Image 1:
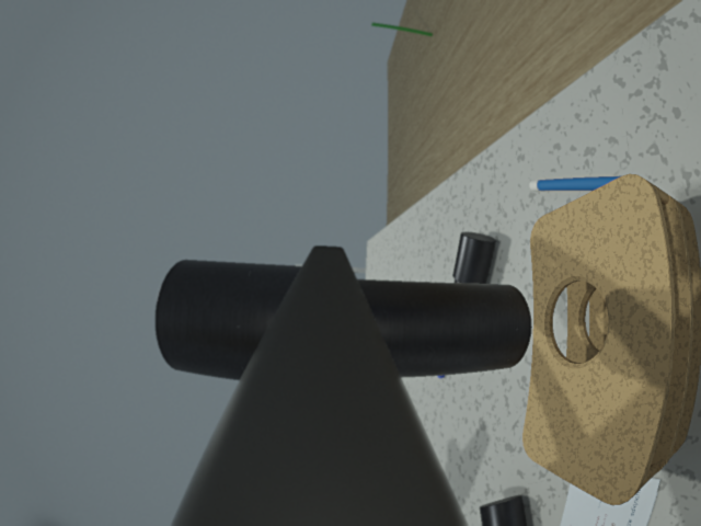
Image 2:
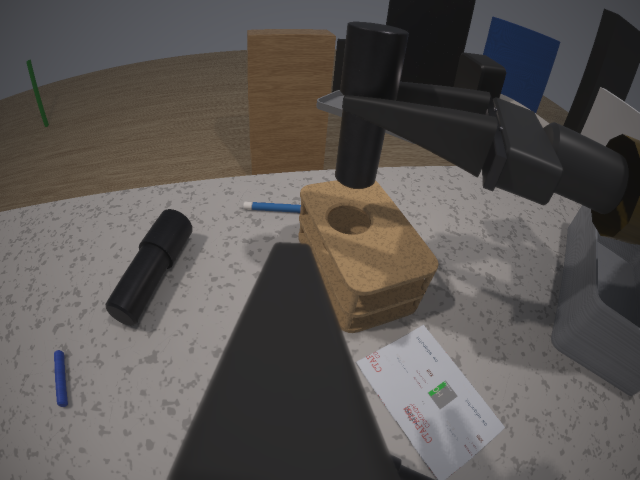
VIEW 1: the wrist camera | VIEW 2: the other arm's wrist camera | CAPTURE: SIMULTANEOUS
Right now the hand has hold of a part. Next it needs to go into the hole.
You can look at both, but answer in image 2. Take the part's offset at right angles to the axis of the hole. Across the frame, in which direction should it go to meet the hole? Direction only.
right
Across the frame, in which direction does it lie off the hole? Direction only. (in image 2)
left
